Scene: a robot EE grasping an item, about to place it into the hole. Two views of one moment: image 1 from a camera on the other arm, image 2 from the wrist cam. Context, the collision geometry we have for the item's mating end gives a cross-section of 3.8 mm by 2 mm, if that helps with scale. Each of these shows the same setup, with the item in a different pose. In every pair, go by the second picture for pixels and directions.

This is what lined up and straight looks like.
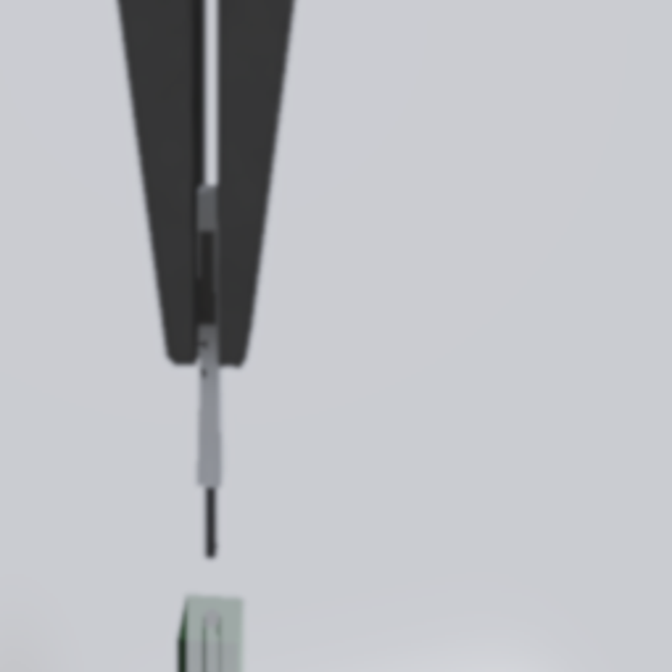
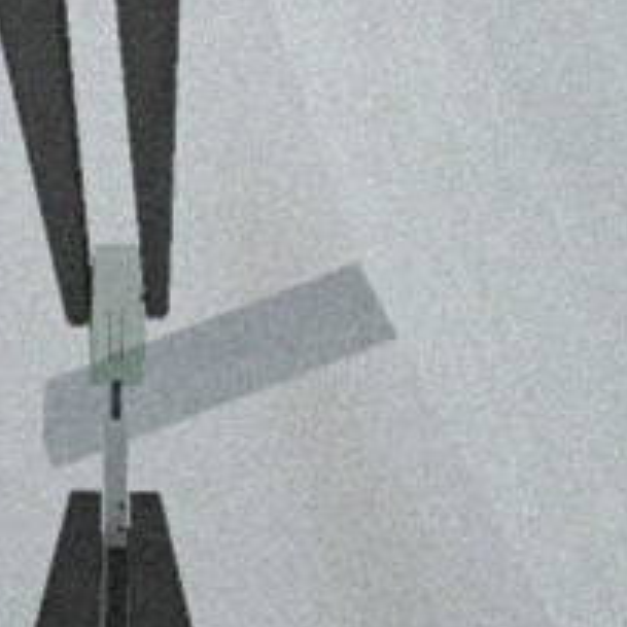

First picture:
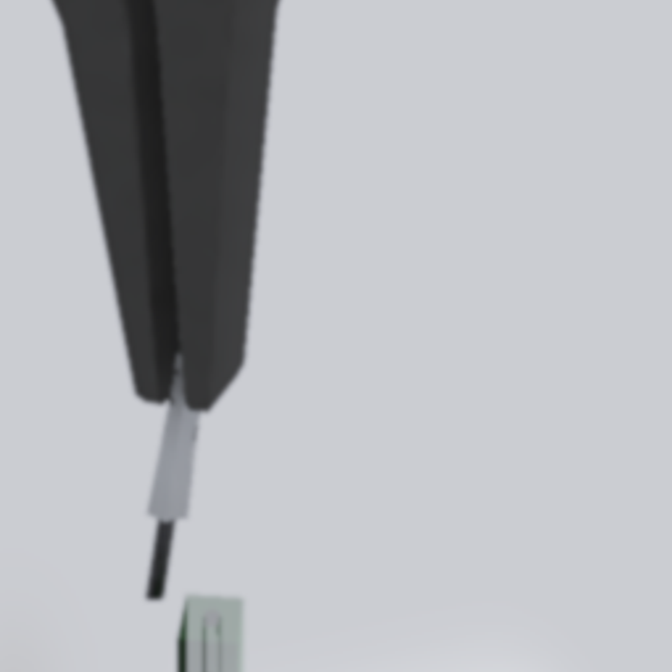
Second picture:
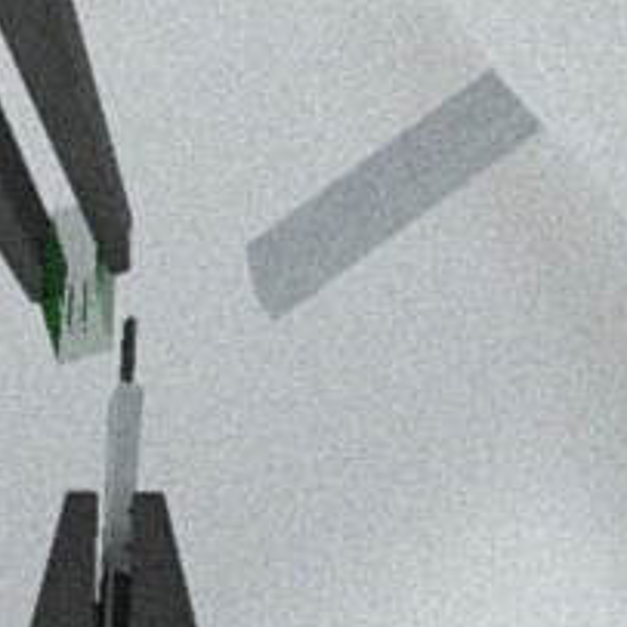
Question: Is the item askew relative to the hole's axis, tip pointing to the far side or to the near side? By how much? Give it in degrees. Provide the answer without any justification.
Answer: Near side, 19 degrees

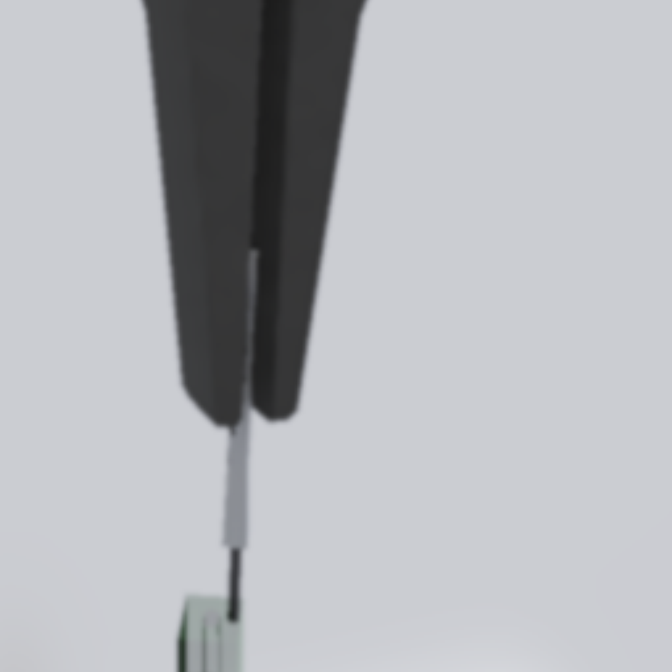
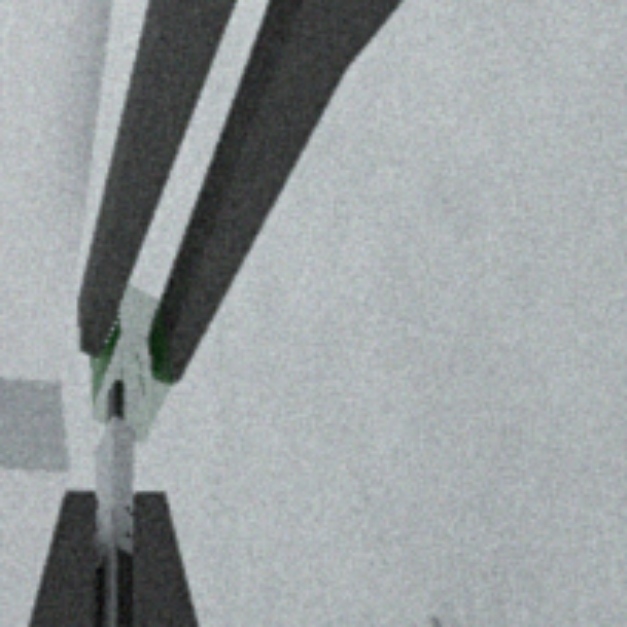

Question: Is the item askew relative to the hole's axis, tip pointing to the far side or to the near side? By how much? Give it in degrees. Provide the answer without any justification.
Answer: Near side, 2 degrees

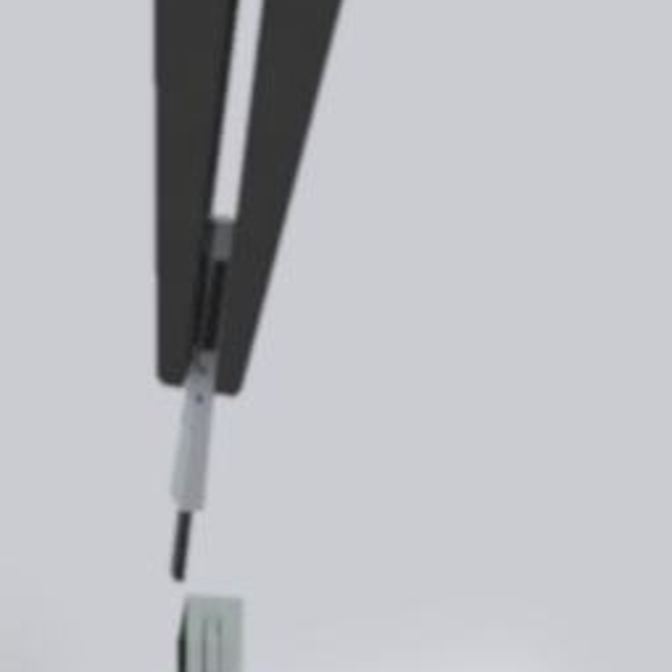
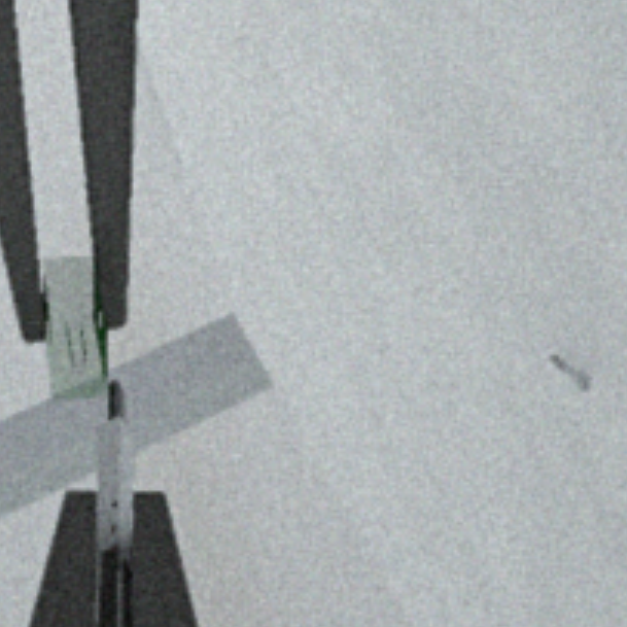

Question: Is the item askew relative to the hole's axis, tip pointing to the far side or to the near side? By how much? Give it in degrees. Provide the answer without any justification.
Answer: Near side, 1 degree

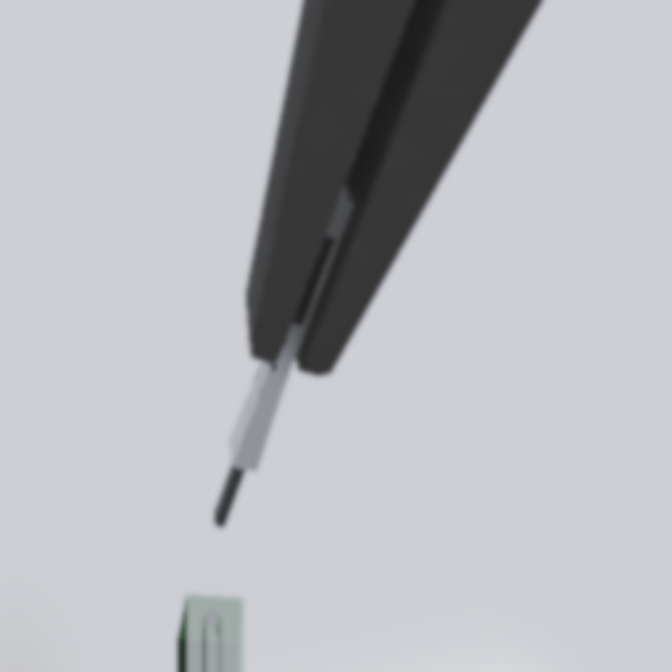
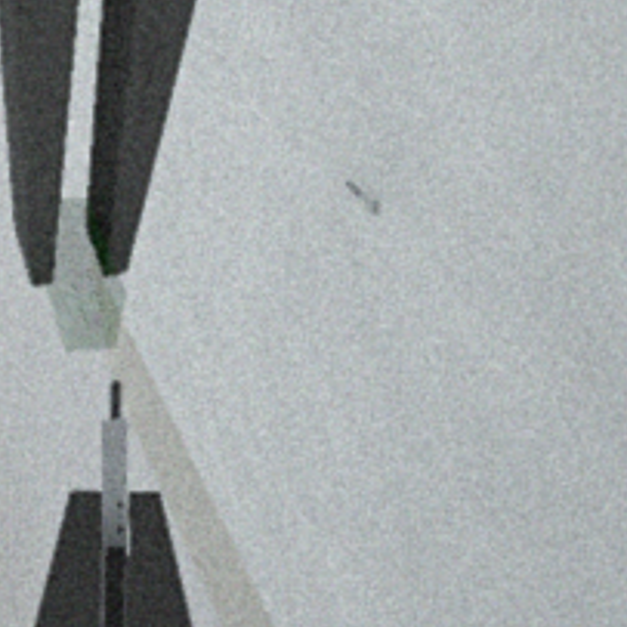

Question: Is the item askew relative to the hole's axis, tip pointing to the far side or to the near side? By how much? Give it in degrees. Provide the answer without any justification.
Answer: Far side, 17 degrees
